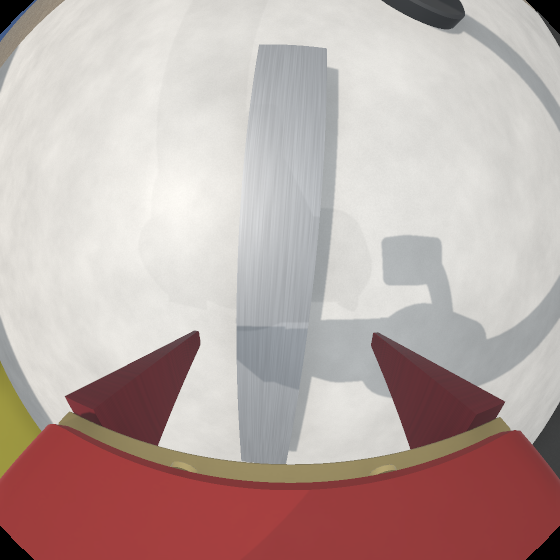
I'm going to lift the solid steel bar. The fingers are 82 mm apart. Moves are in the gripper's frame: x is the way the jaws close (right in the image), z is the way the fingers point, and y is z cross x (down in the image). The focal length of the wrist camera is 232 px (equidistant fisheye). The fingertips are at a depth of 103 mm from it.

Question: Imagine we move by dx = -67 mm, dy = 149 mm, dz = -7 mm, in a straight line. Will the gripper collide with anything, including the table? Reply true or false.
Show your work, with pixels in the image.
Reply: Path of the gripper's tip: [285, 340] to [203, 484]
Height above the table: 28 mm to 35 mm
Nothing is in the way.
Answer: false

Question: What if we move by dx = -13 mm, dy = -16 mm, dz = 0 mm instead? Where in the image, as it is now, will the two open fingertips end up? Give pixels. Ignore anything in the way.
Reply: [170, 304] and [349, 307]

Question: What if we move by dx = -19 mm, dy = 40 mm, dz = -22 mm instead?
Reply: [166, 420] and [331, 433]
